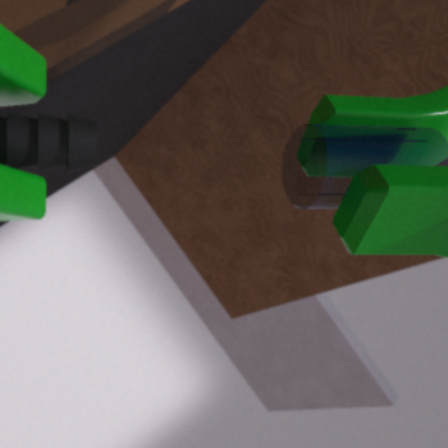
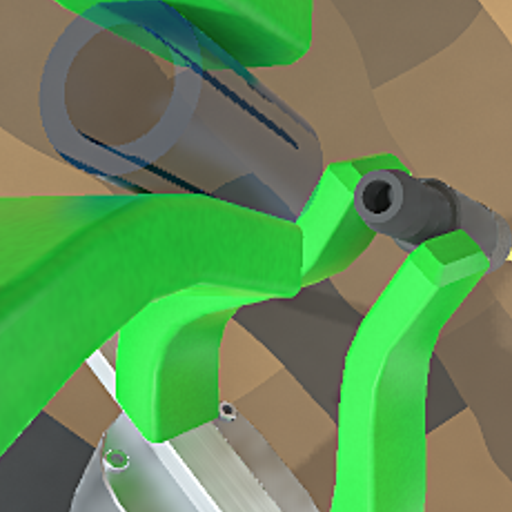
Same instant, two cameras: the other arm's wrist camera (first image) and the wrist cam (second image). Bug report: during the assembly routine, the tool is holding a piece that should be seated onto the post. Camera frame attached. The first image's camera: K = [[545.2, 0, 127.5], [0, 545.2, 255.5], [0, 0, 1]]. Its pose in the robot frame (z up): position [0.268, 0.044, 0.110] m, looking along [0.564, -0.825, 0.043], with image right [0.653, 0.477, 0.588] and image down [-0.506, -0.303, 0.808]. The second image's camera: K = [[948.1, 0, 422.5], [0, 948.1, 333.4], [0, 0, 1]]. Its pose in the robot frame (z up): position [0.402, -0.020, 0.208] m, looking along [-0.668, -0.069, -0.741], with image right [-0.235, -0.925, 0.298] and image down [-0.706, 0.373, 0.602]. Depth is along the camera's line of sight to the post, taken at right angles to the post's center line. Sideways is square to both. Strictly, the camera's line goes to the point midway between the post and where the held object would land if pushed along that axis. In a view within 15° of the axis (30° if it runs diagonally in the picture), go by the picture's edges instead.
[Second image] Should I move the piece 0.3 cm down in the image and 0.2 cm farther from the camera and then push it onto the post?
Not yet. That move goes the wrong way. Swing the piece's rear end 6° down in the image, pivoting on its leading end. Move the piece 0.3 cm up in the image and 0.2 cm farther from the camera. Then guide it straight on.
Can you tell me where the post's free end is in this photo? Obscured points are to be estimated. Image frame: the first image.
(95, 143)
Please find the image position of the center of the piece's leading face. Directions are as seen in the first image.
(302, 166)
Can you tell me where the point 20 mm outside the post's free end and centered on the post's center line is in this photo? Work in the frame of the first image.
(207, 147)
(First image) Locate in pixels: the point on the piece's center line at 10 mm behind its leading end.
(351, 167)
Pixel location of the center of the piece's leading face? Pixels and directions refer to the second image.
(257, 171)
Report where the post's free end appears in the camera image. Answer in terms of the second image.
(378, 196)
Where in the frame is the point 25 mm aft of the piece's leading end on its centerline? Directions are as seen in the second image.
(118, 84)
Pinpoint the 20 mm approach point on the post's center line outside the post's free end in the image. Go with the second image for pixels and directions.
(317, 169)
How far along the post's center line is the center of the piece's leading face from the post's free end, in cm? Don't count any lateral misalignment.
3.7 cm
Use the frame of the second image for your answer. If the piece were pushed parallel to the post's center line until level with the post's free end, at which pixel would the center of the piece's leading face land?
(385, 221)
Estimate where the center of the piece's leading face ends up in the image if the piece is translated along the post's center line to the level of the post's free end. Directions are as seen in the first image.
(95, 161)
